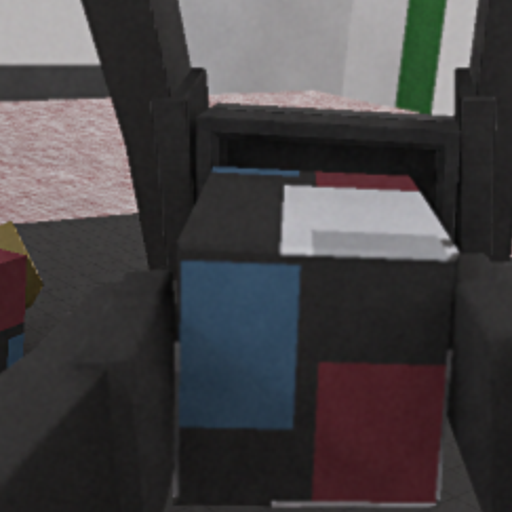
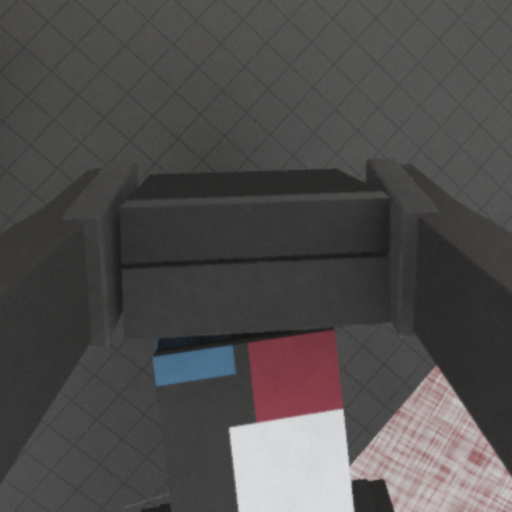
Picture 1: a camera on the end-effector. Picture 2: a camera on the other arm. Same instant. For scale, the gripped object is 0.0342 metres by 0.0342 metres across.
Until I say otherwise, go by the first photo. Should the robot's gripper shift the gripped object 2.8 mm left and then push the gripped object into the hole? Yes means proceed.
No. That move goes the wrong way. Tilt the gripped object's tail end 4.9 degrees left, pivoting on its tip. Move the gripped object 2.8 mm right. Then guide it straight in.

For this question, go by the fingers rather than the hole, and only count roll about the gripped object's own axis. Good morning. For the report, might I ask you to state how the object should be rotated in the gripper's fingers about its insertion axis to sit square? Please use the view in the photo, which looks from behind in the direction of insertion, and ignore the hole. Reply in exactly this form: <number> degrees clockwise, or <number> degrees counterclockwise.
5.4 degrees counterclockwise

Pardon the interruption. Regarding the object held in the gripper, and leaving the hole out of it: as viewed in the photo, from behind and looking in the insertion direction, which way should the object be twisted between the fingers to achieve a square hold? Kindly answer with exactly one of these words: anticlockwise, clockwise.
anticlockwise
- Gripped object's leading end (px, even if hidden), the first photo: (308, 265)
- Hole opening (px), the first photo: (324, 251)
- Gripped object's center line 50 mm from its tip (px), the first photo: (312, 357)
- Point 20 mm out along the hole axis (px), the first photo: (317, 281)
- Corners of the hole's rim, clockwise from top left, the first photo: (217, 138), (439, 150), (425, 358), (215, 348)
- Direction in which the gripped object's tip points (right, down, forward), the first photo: [-0.11, -0.24, 0.97]
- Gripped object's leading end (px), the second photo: (240, 313)
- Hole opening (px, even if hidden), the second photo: (252, 295)
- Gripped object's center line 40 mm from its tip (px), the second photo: (260, 495)
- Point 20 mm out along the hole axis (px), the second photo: (255, 388)
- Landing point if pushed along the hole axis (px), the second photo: (239, 294)
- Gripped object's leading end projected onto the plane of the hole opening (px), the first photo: (309, 259)

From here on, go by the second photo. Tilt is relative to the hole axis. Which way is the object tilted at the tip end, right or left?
Left

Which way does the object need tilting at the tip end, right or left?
Right
